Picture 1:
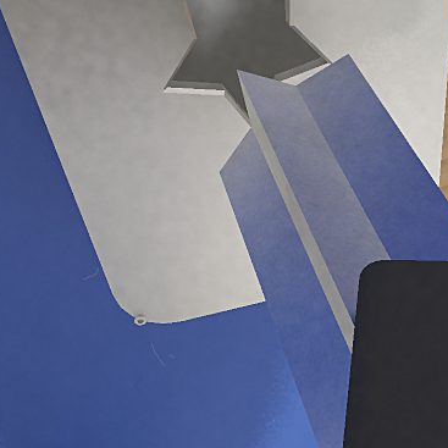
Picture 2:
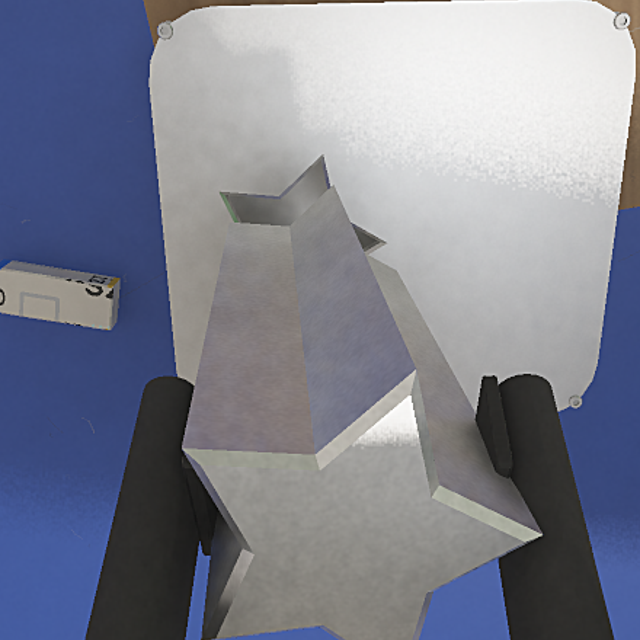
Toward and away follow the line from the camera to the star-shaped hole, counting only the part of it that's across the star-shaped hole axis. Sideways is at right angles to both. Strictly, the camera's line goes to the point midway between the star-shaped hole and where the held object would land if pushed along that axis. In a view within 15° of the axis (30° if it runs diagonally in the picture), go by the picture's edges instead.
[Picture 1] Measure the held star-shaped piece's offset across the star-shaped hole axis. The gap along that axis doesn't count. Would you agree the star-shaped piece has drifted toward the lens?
No

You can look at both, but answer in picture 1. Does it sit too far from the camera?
Yes.

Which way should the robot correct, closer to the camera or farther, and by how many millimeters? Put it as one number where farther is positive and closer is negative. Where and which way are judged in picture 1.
-3.8 mm

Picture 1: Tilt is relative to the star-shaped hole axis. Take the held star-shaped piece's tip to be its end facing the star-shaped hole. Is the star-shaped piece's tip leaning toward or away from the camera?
It's leaning toward the camera.

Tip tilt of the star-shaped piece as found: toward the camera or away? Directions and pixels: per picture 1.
As found, the tip is tilted 2.2° toward the camera.

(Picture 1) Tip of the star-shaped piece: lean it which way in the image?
Left

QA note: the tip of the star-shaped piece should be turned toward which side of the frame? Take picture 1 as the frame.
Left

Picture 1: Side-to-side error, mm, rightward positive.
1.1 mm

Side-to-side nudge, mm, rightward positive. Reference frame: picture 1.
-1.1 mm

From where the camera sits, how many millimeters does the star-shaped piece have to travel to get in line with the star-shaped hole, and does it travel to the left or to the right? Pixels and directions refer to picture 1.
1.1 mm, to the left
